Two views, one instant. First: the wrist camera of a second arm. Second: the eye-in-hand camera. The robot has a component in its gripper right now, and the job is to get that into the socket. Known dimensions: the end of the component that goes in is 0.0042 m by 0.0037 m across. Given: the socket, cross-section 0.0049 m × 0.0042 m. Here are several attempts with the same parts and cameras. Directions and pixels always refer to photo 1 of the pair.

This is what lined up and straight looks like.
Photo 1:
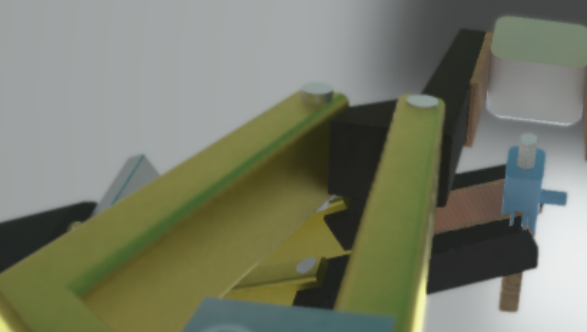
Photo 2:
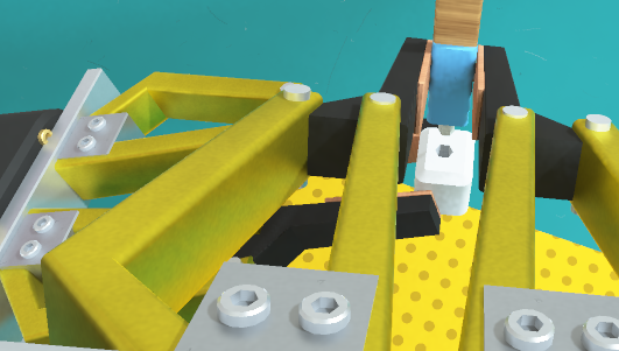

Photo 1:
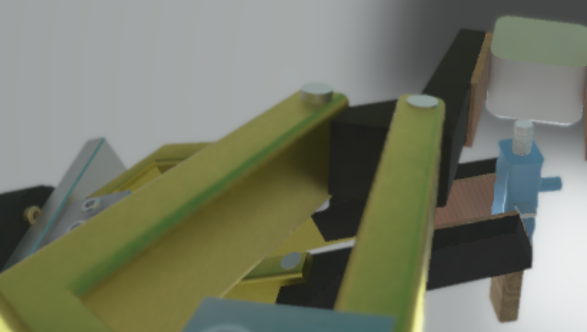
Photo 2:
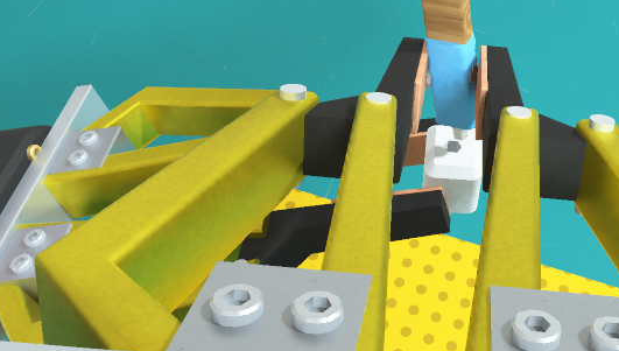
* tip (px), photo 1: (524, 123)
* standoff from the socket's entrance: 5.8 mm
